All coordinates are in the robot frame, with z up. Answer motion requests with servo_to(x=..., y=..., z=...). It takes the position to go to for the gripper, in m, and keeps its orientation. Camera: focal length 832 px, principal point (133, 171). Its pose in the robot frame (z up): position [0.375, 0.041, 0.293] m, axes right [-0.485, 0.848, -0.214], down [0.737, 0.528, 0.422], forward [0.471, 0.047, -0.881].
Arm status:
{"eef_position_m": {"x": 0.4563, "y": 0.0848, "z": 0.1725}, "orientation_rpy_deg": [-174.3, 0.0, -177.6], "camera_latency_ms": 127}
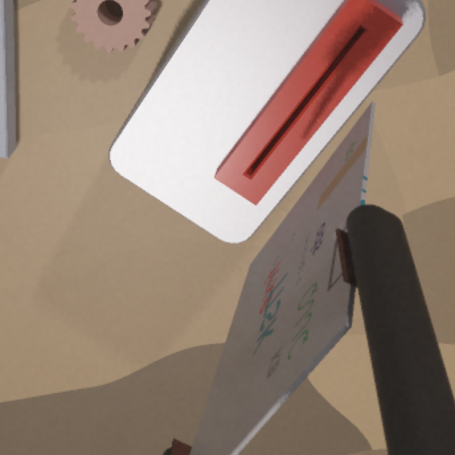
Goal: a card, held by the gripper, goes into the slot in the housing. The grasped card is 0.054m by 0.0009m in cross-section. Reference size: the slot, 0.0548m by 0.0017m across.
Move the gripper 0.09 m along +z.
servo_to(x=0.4563, y=0.0848, z=0.2625)

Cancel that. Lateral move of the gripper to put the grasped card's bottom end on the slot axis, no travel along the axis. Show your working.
Now at {"x": 0.4563, "y": 0.0848, "z": 0.1725}
Move by {"x": -0.0023, "y": -0.0053, "z": 0.0000}
x: 0.4563 - 0.0023 = 0.4540
y: 0.0848 - 0.0053 = 0.0795
z: 0.1725 + 0.0000 = 0.1725
So: servo_to(x=0.4540, y=0.0795, z=0.1725)

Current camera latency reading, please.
127 ms
